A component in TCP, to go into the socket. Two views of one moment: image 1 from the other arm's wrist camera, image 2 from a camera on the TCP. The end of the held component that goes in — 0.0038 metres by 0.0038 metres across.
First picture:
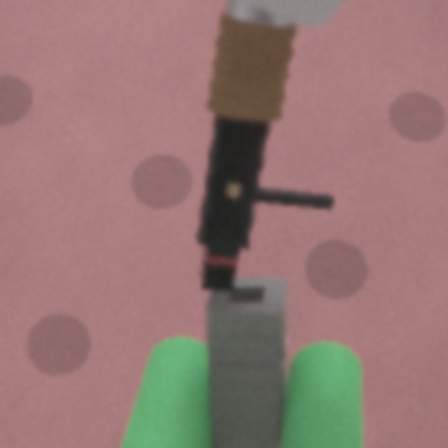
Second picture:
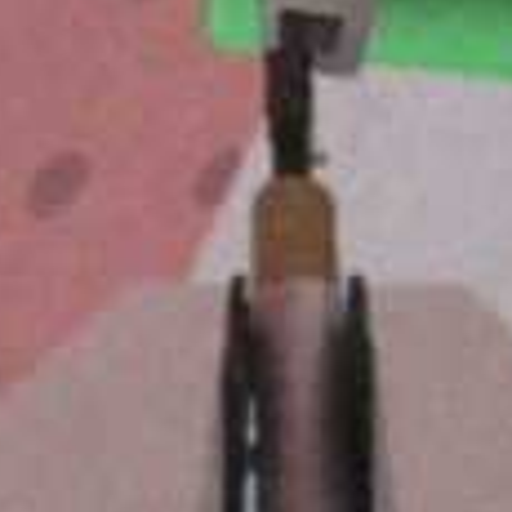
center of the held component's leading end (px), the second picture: [288, 67]
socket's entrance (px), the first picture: [247, 294]

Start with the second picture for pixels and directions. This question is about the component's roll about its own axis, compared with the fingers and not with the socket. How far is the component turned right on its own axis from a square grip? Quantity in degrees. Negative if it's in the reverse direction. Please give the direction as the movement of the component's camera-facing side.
0
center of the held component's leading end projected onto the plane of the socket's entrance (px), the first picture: [216, 287]
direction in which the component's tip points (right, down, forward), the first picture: [-0.18, 0.92, 0.36]
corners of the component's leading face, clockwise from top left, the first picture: [199, 274], [231, 277], [233, 292], [201, 290]

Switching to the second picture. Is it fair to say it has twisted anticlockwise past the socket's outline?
Yes

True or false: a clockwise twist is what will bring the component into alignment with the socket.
True
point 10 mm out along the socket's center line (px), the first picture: [246, 216]

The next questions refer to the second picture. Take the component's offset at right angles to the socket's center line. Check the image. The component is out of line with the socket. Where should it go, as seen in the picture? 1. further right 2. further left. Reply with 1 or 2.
1

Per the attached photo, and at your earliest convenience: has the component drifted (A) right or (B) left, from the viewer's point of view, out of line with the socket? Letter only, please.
B

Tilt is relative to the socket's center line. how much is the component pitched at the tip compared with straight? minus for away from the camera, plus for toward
-9°

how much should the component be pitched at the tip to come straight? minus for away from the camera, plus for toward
+9°
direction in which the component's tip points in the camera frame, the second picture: [-0.02, -0.49, 0.87]
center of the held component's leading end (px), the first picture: [216, 283]

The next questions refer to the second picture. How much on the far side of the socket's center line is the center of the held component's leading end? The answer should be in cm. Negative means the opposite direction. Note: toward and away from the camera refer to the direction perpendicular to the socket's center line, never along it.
0.35
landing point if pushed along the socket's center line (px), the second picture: [288, 64]
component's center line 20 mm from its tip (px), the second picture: [292, 210]
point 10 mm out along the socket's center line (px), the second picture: [315, 114]
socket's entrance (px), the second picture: [315, 32]

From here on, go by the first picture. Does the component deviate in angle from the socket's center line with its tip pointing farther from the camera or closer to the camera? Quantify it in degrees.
1° farther

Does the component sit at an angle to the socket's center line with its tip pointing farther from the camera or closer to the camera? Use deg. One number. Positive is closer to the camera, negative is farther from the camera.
-1
